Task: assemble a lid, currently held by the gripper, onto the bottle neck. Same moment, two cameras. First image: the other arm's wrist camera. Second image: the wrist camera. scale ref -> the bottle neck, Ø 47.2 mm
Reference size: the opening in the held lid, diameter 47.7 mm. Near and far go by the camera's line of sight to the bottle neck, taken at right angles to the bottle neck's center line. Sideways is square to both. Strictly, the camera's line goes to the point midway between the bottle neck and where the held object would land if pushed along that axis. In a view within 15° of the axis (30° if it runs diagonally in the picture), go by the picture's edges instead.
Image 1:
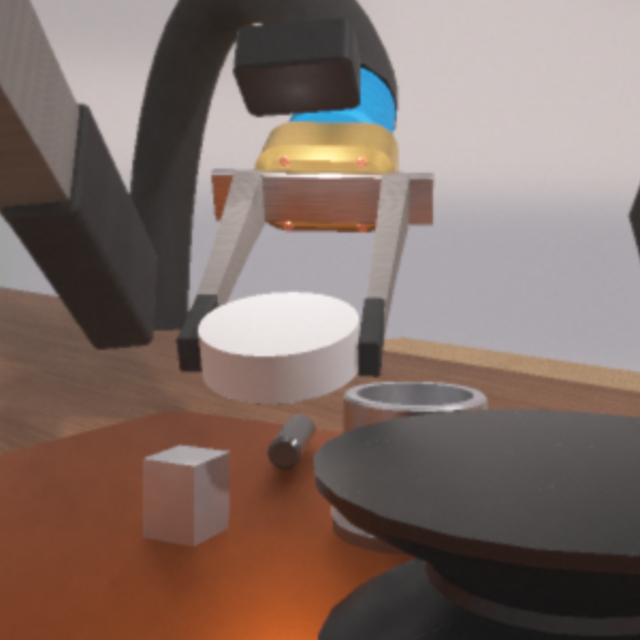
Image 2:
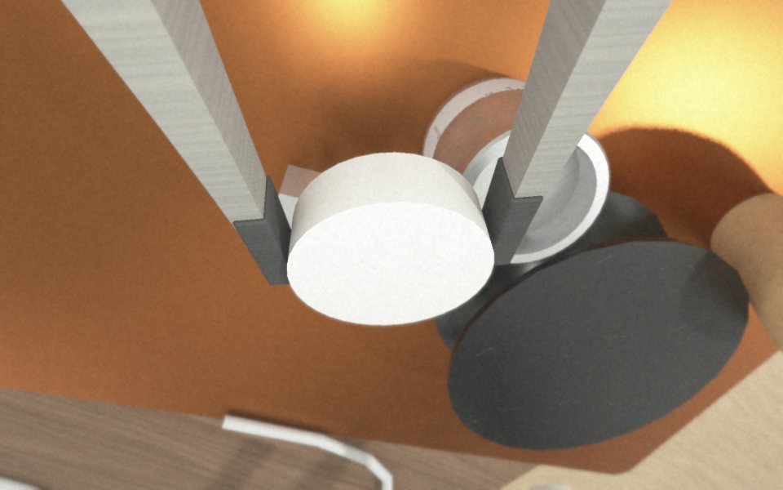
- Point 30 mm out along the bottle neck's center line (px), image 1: [417, 302]
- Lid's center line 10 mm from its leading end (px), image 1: [280, 339]
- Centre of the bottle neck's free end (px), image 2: [532, 201]
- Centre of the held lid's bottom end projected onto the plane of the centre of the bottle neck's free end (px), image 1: [282, 390]
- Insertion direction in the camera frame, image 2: [-0.09, -0.55, 0.83]
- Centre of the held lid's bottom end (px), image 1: [282, 367]
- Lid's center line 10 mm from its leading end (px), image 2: [390, 255]
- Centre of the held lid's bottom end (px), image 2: [387, 227]
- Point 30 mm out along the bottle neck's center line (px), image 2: [580, 259]
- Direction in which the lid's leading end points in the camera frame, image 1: [0.02, 0.94, 0.33]
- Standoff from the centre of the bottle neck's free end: 7.6 mm
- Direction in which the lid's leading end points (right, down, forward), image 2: [-0.07, -0.77, 0.63]
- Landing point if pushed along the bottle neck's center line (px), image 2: [385, 213]

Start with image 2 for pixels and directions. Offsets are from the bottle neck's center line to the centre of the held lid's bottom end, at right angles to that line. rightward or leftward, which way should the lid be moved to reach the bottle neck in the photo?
rightward

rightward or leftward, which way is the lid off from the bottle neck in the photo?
leftward
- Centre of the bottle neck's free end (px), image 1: [415, 393]

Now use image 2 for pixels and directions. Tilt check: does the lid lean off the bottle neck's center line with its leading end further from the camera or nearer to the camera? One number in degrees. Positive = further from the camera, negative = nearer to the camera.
-15

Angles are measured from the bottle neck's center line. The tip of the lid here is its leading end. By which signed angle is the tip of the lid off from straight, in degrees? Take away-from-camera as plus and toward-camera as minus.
-15°

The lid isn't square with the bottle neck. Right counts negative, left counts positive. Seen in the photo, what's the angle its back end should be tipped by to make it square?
-9°

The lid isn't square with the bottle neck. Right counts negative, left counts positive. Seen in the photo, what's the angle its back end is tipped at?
9°
